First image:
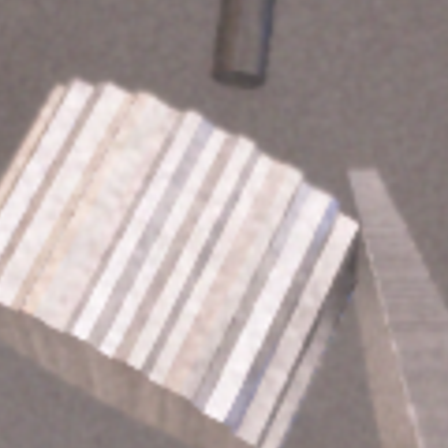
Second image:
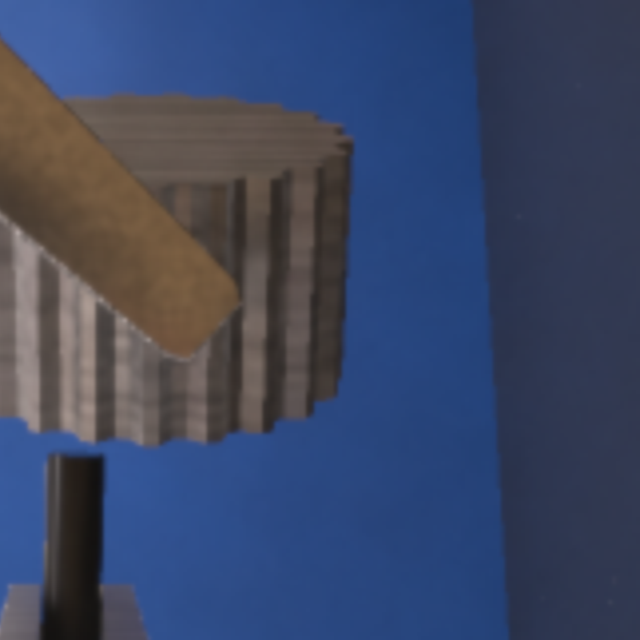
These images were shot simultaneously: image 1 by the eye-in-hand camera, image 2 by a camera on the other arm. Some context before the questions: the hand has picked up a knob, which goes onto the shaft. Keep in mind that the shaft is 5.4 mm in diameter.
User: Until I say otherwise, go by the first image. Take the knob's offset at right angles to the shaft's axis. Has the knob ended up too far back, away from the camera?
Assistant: Yes
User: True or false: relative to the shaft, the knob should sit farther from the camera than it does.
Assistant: False
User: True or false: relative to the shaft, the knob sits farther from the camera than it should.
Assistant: True
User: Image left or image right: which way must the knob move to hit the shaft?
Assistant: Image right
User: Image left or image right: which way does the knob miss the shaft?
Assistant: Image left
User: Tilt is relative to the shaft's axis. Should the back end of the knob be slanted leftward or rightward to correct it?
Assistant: It should be slanted rightward.
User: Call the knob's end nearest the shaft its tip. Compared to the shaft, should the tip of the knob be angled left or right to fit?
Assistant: Left.
